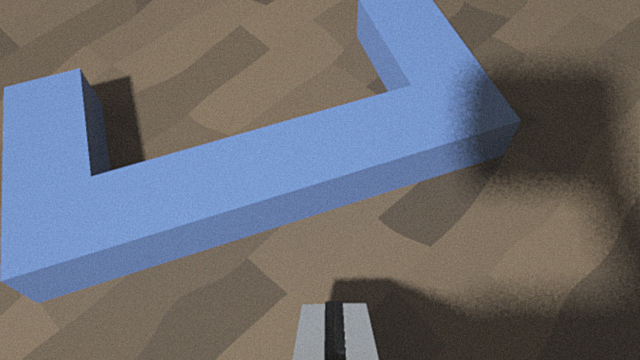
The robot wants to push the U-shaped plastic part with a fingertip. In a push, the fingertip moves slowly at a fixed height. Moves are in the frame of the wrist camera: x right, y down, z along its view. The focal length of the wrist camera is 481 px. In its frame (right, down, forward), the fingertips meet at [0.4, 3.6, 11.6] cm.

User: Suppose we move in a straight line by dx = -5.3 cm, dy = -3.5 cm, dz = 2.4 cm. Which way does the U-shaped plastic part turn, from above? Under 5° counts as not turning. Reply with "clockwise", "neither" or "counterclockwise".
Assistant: clockwise
